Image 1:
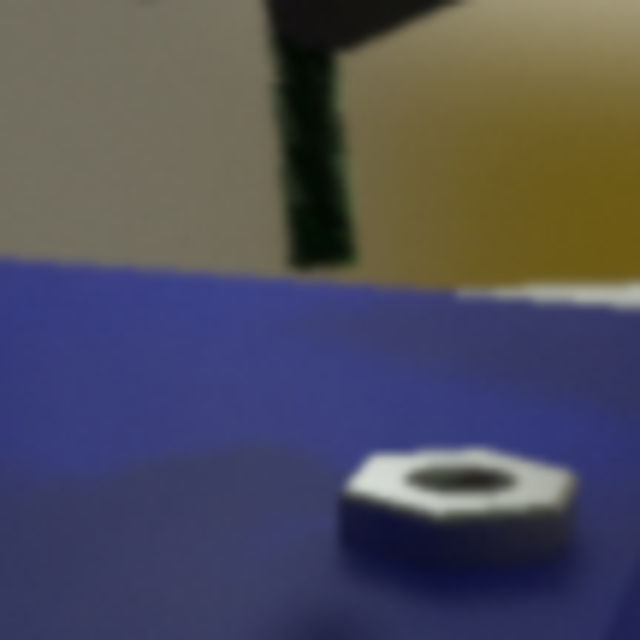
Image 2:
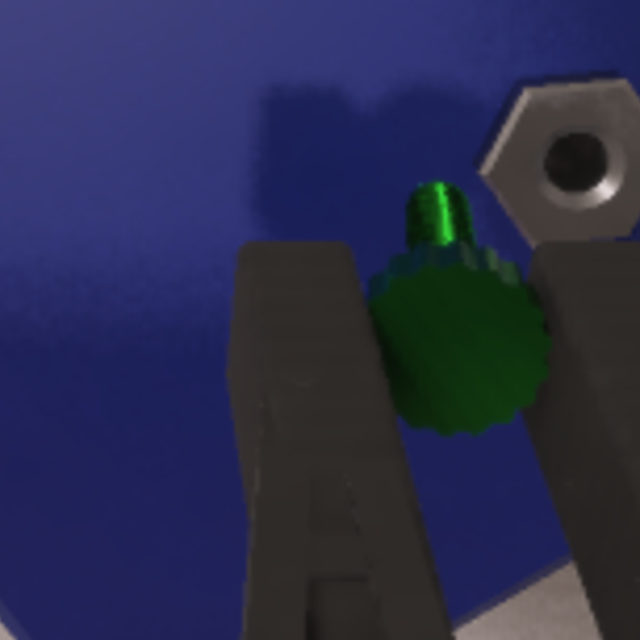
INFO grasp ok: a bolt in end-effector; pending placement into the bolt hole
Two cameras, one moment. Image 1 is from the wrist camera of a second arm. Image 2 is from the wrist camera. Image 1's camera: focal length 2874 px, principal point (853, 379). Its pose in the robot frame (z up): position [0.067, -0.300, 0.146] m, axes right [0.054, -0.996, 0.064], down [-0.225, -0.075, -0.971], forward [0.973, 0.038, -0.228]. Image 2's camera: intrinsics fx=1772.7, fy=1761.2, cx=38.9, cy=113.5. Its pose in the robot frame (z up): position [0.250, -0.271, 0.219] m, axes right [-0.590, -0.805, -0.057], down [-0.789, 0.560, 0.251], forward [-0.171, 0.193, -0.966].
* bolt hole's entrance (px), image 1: (461, 479)
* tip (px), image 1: (323, 265)
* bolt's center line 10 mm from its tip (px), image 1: (305, 73)
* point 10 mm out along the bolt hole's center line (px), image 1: (467, 286)
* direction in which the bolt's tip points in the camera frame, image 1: [0.06, 0.98, 0.19]
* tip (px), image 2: (437, 210)
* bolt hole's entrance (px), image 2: (579, 166)
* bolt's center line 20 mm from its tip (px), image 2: (451, 346)
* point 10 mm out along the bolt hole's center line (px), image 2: (619, 213)
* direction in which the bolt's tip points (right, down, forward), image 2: [0.18, -0.29, 0.94]
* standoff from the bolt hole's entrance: 9 mm
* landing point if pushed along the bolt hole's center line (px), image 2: (415, 167)
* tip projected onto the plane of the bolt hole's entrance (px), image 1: (319, 437)
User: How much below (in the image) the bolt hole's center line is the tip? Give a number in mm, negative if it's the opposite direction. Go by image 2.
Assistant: 0
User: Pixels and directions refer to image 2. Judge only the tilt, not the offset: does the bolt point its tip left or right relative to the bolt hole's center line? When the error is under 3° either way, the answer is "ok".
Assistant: right
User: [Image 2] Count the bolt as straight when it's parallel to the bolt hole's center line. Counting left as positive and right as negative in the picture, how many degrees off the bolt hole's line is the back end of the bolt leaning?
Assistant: 6.9°
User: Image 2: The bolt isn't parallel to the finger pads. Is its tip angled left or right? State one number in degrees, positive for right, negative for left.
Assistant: 10.8
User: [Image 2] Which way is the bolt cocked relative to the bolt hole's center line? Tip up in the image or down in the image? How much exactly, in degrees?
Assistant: up, 2.6°
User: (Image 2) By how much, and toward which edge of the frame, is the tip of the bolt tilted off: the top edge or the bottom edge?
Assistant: 2.6° toward the top edge
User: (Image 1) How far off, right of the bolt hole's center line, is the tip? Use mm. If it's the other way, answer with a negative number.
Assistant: -7
